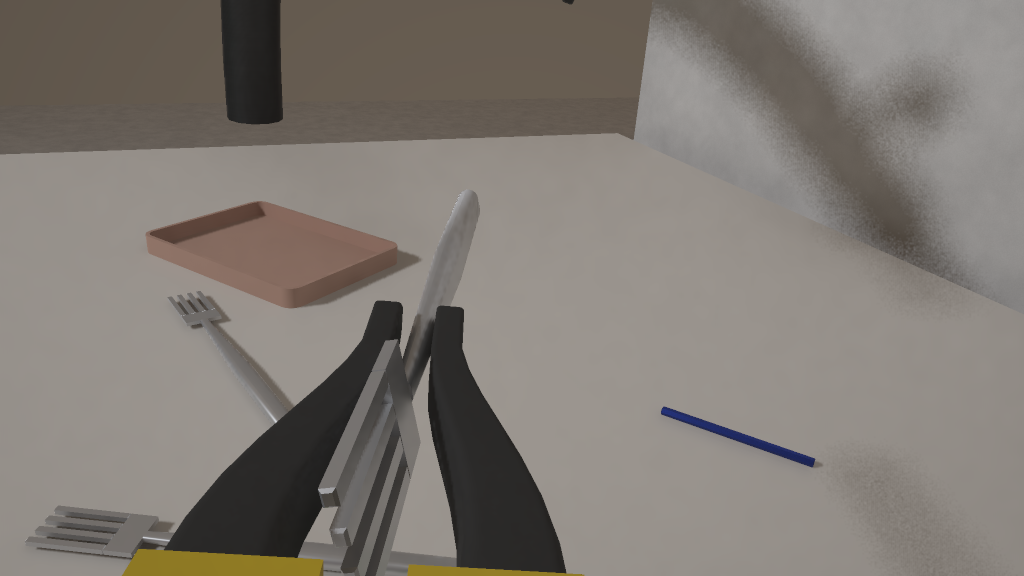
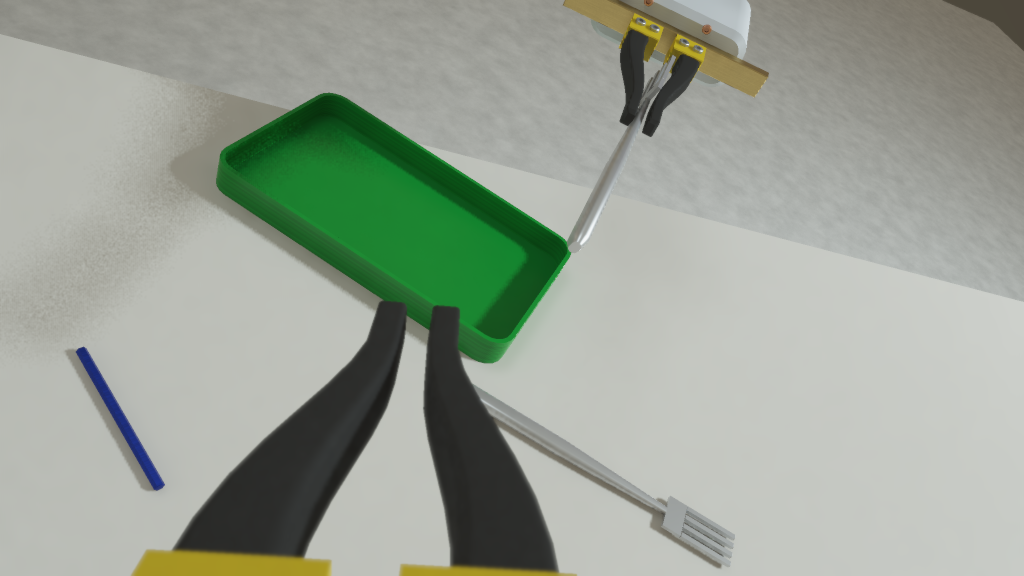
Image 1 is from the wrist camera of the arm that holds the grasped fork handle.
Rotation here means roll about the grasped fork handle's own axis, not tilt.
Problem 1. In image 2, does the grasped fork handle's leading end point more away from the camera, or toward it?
Toward
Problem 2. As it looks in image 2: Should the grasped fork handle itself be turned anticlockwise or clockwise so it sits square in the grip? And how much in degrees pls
15° anticlockwise
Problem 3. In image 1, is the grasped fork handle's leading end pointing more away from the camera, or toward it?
Away
